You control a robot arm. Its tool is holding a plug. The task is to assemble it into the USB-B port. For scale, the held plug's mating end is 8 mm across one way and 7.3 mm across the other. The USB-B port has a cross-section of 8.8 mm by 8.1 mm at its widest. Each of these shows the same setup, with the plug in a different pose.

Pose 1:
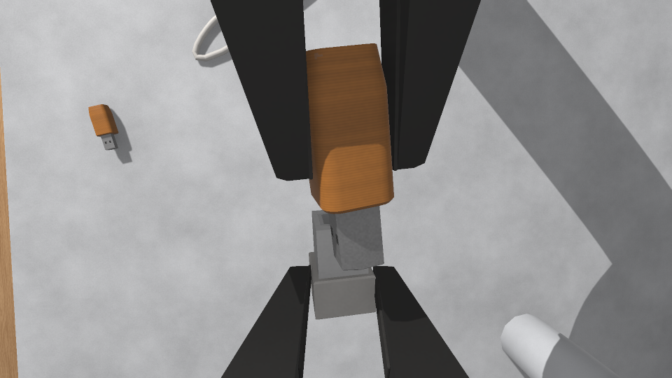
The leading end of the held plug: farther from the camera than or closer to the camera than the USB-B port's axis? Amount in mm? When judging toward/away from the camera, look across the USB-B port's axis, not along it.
25.2 mm closer
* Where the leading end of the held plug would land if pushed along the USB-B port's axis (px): (357, 269)
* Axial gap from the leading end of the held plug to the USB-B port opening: 2.1 mm

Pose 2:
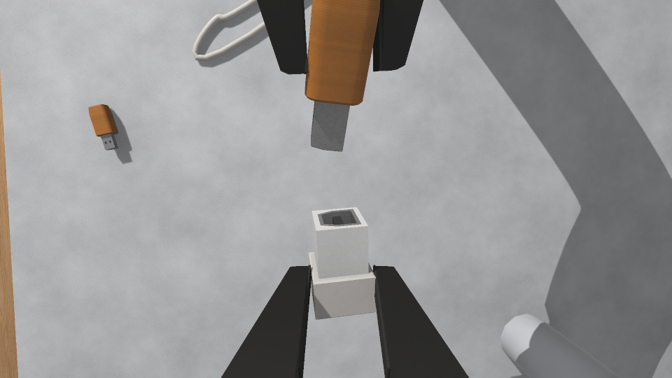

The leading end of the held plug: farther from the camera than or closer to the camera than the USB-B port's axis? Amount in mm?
0.4 mm closer
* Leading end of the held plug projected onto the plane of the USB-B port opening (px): (329, 218)
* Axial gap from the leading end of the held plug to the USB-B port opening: 19.5 mm

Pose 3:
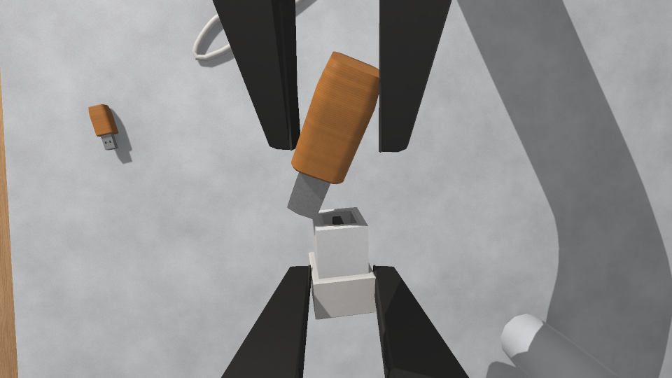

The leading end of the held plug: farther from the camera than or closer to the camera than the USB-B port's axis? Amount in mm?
2.0 mm closer
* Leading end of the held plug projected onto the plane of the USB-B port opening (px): (303, 222)
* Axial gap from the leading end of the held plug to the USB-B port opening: 4.3 mm

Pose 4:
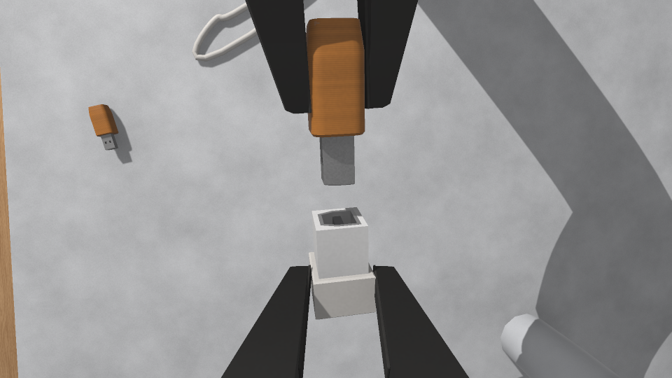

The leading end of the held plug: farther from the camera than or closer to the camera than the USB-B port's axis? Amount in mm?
0.0 mm
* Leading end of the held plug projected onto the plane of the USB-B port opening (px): (338, 217)
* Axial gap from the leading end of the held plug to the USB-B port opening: 9.8 mm
